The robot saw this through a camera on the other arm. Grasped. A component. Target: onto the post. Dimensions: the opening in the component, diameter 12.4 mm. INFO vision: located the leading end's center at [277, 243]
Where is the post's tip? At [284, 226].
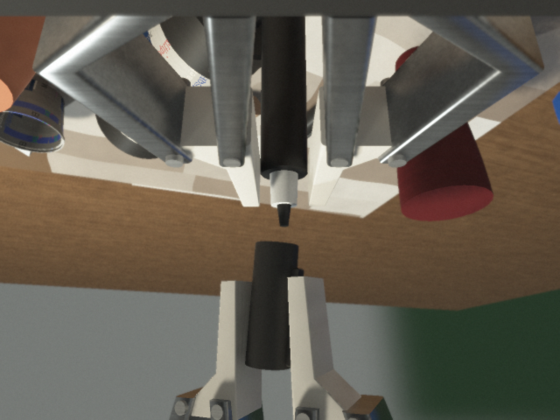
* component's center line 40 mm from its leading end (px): [268, 358]
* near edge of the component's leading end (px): [276, 241]
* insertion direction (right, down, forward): [0.00, -0.97, 0.22]
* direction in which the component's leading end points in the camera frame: [0.07, -0.98, 0.20]
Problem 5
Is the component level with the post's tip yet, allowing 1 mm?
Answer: no
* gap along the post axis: 7 mm
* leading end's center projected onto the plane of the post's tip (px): [277, 226]
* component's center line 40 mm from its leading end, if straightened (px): [277, 359]
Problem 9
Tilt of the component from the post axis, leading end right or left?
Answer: right
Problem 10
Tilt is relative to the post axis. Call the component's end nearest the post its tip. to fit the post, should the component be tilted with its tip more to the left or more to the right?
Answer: left
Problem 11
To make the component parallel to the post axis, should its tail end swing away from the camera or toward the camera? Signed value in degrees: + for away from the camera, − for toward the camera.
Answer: -1.6
